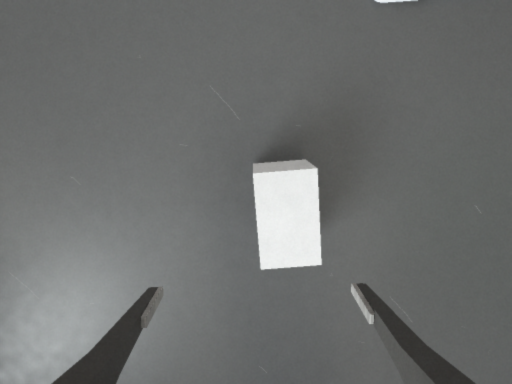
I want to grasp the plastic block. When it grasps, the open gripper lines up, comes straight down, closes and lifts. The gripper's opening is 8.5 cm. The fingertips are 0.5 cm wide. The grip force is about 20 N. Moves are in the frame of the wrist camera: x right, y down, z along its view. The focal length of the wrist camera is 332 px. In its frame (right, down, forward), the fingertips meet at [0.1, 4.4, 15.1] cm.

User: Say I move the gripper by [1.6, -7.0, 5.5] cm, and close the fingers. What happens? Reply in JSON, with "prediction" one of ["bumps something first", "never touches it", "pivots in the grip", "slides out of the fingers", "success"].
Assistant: {"prediction": "never touches it"}

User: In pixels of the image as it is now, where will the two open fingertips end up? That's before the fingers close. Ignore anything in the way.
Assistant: [214, 150] and [351, 148]

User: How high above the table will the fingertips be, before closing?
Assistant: 2.2 cm

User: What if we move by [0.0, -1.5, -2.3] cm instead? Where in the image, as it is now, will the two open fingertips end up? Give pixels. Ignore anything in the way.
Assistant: [147, 268] and [367, 264]

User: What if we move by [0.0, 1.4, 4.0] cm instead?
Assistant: [183, 293] and [330, 291]

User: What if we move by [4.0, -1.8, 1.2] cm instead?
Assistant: [252, 246] and [426, 243]
